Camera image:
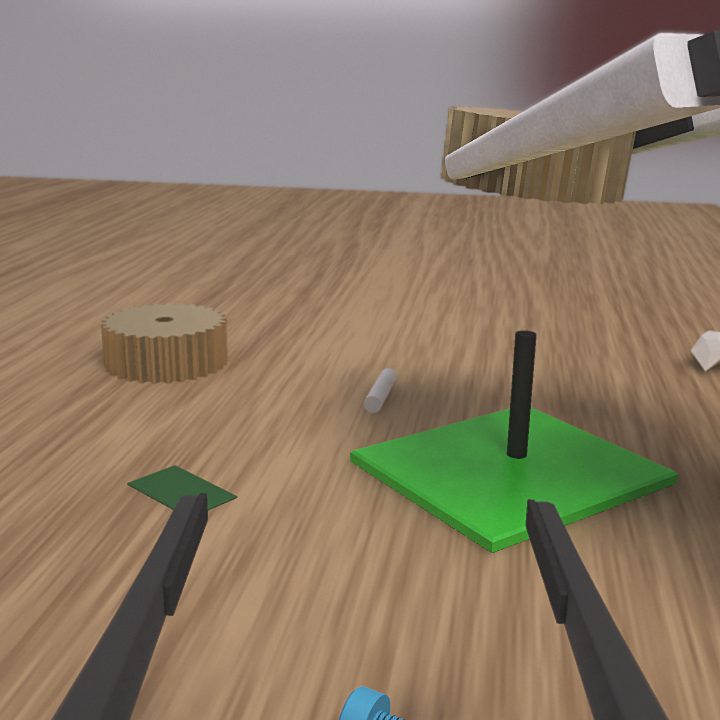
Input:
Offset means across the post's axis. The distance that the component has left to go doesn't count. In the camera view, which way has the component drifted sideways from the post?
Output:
To the left
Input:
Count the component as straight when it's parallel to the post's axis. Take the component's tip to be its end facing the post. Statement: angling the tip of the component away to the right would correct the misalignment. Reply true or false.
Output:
true
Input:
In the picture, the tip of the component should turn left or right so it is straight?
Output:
right
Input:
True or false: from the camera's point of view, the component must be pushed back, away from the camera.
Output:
True
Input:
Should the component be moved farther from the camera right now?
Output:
Yes
